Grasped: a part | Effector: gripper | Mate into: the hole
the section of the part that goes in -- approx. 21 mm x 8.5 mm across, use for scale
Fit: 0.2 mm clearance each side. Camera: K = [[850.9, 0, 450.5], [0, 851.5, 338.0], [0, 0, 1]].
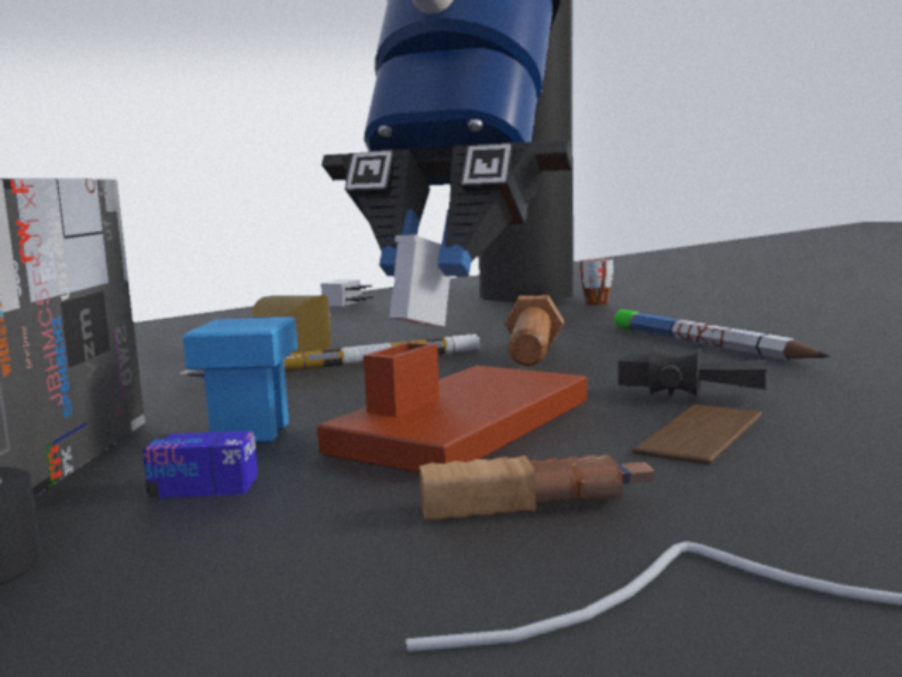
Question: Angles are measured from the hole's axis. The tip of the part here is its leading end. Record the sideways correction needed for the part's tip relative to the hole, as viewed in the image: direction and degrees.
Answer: Right, 9°
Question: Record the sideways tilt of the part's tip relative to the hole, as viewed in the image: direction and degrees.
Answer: Left, 9°
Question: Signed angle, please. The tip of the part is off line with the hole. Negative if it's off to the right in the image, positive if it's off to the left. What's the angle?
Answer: 9°
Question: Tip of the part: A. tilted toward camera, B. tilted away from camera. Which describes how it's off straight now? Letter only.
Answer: A
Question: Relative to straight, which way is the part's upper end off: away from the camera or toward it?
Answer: Its upper end is off away from the camera.
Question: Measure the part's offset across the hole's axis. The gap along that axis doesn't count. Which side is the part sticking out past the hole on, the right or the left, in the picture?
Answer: right
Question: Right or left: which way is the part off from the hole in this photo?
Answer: It's off to the right.
